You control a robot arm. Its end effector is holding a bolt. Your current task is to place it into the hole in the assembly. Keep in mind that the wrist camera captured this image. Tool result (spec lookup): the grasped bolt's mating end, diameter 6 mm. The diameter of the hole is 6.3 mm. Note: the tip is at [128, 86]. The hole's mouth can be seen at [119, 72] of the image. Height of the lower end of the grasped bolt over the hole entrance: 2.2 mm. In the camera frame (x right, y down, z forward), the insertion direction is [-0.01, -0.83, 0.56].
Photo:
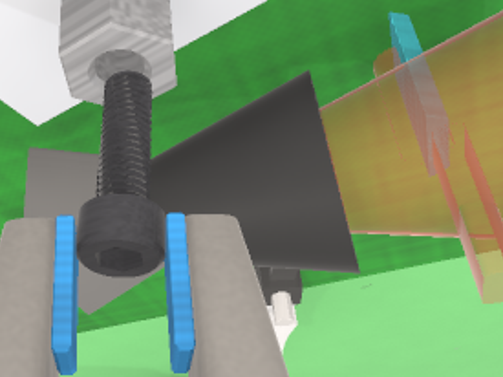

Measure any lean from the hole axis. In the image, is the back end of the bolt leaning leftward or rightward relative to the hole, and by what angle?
Leftward, 3.7°
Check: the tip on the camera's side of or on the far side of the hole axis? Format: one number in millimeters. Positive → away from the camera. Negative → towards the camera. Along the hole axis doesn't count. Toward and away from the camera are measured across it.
0.1
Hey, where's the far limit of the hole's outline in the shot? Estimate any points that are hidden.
[120, 89]
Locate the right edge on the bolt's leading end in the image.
[152, 86]
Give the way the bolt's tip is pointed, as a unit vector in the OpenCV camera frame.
[0.06, -0.82, 0.57]
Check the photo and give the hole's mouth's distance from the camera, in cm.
8.4 cm
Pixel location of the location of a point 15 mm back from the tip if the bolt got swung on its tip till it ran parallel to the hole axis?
[132, 188]
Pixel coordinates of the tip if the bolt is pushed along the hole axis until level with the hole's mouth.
[128, 73]
